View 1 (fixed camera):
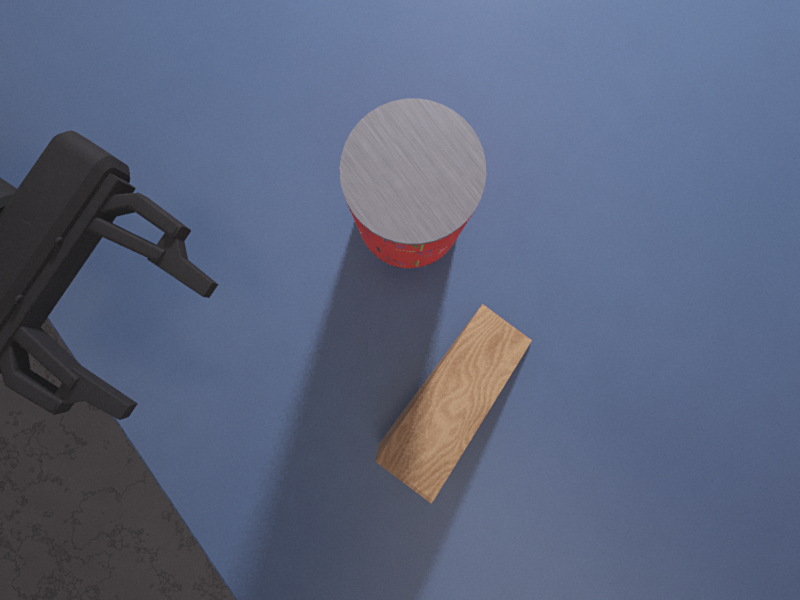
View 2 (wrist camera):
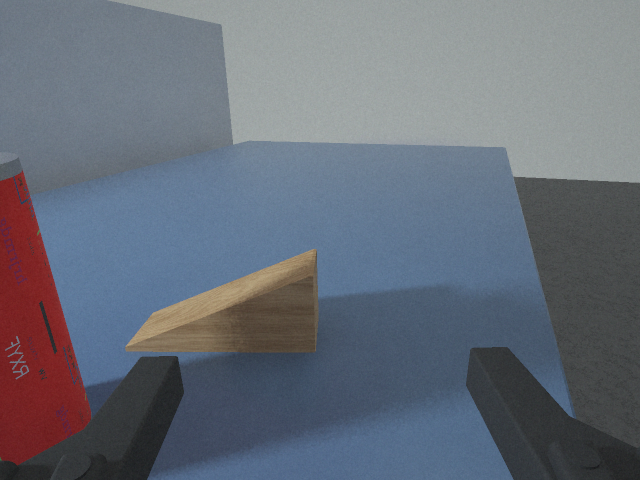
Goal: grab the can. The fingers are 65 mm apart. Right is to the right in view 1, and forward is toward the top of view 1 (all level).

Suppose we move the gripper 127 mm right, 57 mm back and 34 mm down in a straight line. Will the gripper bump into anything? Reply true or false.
false
